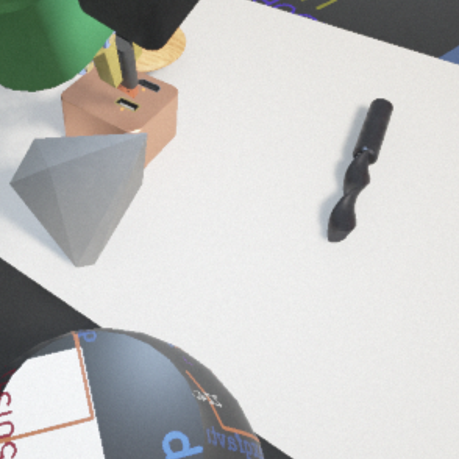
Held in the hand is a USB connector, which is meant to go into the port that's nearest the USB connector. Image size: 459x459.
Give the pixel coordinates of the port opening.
[127, 104]
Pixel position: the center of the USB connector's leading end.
[127, 89]
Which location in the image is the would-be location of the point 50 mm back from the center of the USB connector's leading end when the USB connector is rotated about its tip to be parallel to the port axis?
[124, 7]
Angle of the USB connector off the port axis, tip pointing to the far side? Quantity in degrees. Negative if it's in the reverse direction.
26
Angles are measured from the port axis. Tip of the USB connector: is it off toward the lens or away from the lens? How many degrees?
Away from the lens, 26°
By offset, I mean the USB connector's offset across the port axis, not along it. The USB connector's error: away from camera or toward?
Toward the camera.
